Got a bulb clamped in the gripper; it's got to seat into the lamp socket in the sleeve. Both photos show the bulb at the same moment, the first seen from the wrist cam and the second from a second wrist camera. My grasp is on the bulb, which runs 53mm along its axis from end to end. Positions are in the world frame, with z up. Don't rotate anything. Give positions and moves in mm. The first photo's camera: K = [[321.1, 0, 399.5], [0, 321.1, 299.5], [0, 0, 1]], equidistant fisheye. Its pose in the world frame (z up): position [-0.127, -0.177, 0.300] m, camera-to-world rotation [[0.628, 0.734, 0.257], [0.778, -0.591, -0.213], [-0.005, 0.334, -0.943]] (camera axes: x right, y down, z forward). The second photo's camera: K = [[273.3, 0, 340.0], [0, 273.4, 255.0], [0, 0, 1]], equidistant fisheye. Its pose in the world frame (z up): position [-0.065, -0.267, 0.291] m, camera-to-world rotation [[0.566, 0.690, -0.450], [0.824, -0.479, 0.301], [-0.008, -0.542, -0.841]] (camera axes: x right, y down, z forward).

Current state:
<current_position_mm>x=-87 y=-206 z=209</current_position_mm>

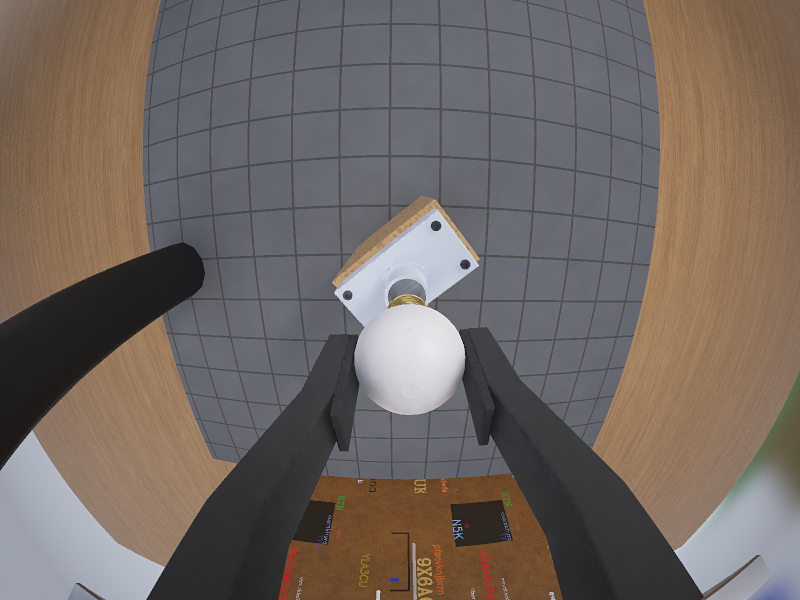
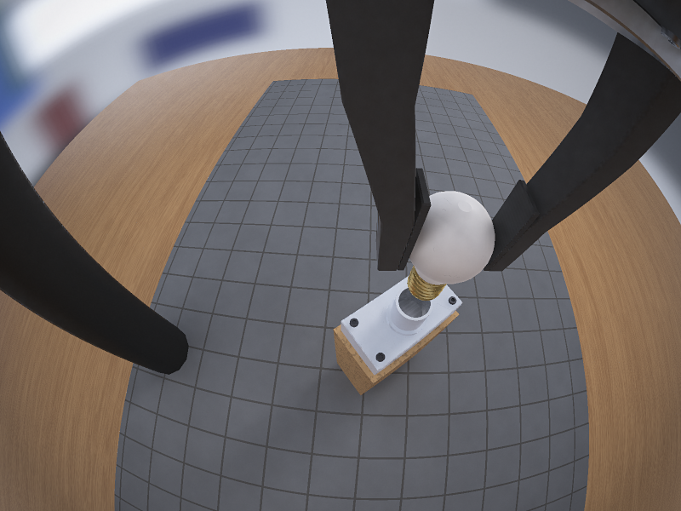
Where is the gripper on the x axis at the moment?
-87 mm
